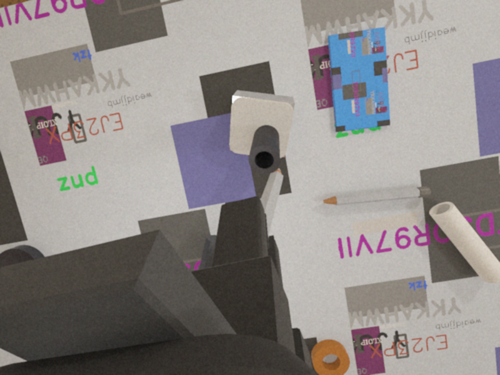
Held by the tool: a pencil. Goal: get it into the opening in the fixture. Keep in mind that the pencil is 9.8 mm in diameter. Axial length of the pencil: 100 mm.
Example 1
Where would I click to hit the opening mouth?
(264, 160)
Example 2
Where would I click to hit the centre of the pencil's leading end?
(279, 169)
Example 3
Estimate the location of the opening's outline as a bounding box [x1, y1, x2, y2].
[254, 151, 273, 168]
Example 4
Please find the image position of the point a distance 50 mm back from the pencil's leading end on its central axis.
(268, 203)
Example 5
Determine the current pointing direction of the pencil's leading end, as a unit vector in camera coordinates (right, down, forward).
[0.22, -0.43, 0.87]
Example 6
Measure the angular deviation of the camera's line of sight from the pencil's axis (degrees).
22°
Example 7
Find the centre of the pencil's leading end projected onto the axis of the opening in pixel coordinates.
(264, 160)
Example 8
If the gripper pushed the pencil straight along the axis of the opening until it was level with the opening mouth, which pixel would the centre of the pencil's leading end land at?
(279, 169)
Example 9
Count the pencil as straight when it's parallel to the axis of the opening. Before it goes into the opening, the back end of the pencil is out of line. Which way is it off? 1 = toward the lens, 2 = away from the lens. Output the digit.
1
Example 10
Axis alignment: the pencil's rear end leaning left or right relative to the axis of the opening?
left
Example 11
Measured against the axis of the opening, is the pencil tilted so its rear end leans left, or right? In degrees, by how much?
left, 7°
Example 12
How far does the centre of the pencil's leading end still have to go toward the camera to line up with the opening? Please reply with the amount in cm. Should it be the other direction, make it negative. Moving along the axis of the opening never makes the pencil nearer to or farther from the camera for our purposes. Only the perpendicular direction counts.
0.68
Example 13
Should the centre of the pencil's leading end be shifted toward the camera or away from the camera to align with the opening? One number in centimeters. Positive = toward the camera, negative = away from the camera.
0.68
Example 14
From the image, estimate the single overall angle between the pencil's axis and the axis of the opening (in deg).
9°
